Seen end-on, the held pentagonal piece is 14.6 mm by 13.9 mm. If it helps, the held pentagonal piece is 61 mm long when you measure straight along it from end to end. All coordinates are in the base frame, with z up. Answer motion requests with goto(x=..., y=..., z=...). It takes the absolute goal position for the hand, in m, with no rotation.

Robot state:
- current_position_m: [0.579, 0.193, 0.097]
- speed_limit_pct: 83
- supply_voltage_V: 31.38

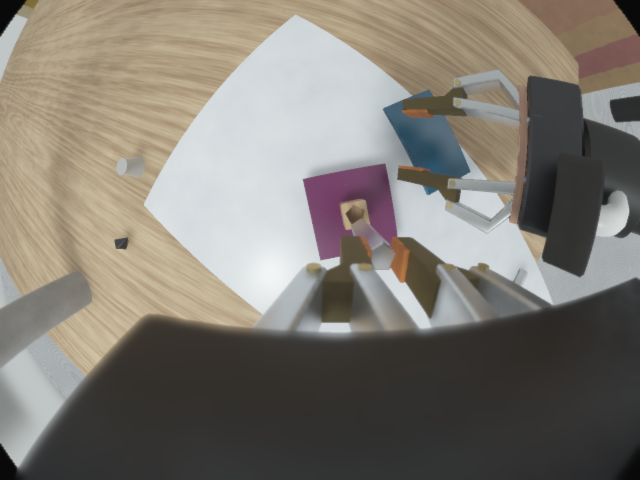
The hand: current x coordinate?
0.579 m
